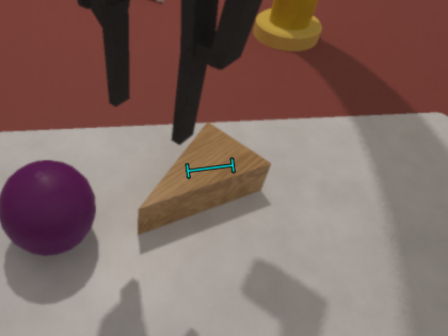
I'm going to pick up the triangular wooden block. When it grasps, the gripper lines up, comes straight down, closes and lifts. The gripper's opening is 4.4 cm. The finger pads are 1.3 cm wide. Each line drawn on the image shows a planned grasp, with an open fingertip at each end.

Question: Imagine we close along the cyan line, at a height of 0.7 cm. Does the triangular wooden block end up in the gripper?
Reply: No
